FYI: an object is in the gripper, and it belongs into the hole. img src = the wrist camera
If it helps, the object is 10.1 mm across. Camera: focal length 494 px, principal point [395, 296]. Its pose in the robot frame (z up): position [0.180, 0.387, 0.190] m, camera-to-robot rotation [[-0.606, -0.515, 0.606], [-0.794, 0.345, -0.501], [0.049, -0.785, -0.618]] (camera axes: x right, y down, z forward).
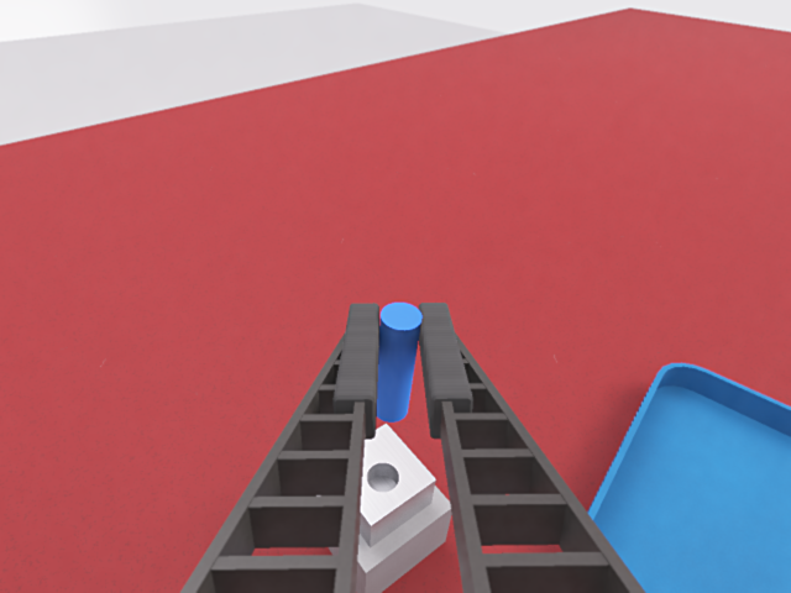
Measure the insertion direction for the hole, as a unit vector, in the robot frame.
[0.00, 0.00, -1.00]

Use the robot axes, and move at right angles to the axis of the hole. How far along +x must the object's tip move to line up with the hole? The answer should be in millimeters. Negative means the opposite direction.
1

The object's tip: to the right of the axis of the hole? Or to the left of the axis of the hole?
Right

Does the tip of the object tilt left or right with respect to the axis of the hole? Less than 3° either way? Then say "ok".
ok

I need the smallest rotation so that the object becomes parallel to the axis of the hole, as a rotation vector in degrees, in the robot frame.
[-1, 2, 0]

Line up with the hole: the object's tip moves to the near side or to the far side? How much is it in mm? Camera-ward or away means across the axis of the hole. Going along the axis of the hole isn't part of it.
0 mm

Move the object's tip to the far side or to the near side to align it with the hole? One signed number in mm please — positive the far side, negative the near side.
0
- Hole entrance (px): [382, 477]
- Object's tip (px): [390, 407]
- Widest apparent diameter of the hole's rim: 33 px
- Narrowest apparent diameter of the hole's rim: 30 px
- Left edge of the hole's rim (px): [366, 476]
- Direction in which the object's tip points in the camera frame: [-0.08, 0.77, 0.63]
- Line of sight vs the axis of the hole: 32°
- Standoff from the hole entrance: 36 mm
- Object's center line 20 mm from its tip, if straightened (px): [393, 358]
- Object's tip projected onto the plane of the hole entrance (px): [385, 478]
